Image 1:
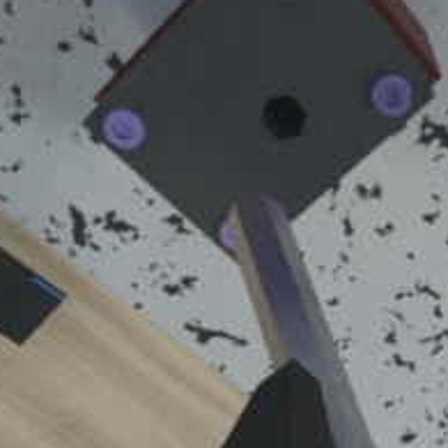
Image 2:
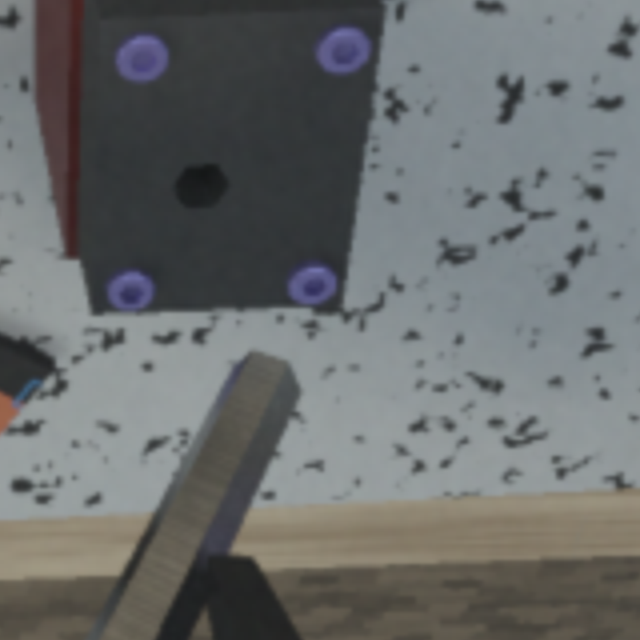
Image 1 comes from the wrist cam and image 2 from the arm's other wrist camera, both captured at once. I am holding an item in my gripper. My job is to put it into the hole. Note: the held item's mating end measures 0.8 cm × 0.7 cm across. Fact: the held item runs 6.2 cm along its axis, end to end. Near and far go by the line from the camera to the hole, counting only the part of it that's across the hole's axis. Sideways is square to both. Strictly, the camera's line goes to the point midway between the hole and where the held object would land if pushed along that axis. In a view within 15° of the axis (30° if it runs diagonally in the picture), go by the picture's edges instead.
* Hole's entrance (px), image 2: (200, 186)
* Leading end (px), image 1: (253, 212)
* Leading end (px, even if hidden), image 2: (268, 376)
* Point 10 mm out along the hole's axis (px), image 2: (217, 230)
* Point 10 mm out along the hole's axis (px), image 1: (278, 134)
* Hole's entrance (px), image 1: (283, 117)
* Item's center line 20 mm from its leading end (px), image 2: (209, 494)
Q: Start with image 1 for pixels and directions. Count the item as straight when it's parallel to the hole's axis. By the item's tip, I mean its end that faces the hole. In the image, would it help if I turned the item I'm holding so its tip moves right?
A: Yes
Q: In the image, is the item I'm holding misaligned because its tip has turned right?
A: No
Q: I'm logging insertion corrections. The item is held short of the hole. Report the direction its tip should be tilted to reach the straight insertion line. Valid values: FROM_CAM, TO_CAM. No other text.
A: FROM_CAM
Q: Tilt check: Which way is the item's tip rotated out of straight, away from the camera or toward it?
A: The tip is rotated 17° toward the camera.
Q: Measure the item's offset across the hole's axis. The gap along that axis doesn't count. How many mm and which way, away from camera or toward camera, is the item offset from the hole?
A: 1.8 mm away from the camera.
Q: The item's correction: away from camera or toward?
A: Toward the camera.
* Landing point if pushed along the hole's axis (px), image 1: (281, 127)
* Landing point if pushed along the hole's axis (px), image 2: (195, 177)
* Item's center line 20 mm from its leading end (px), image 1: (295, 330)
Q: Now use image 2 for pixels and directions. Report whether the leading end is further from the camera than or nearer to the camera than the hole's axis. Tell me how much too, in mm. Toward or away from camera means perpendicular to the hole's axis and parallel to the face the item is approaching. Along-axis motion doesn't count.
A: 1.8 mm nearer
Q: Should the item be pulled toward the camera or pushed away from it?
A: pushed
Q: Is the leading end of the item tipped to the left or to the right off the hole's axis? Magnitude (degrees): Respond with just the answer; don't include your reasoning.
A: 29 degrees right
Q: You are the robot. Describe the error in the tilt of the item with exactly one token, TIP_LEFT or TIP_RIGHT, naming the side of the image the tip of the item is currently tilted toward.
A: TIP_RIGHT
